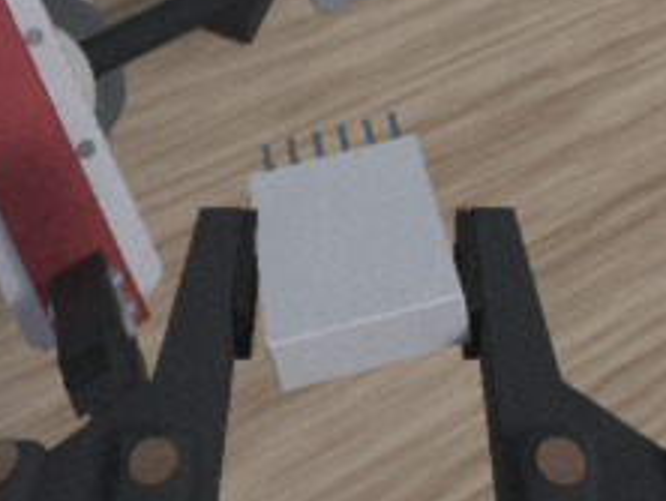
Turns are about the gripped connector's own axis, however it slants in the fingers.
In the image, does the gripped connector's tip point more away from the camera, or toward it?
Away

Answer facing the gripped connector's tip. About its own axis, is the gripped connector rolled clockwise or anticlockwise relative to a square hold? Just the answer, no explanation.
Clockwise

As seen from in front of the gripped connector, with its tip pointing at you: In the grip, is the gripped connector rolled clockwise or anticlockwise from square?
Clockwise

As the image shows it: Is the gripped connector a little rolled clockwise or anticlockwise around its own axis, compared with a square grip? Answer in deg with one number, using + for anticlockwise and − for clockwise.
10
